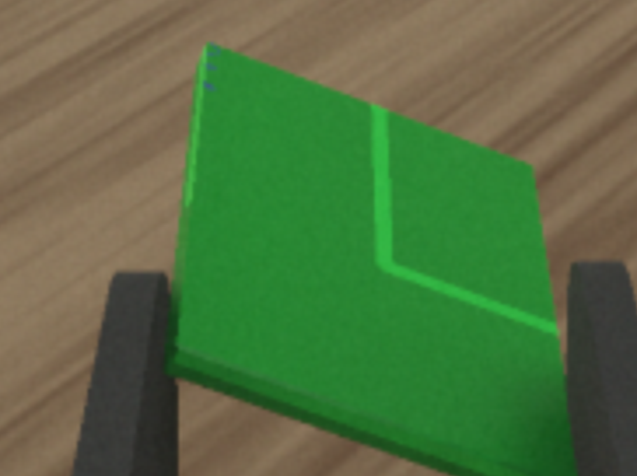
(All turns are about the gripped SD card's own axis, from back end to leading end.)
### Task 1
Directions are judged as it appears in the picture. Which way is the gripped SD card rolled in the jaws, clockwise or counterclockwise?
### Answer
Clockwise

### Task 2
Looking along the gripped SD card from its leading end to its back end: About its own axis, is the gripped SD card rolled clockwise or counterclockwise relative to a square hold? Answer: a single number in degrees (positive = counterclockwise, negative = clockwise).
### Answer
25

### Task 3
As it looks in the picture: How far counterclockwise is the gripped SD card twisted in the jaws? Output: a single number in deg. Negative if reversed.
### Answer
-25
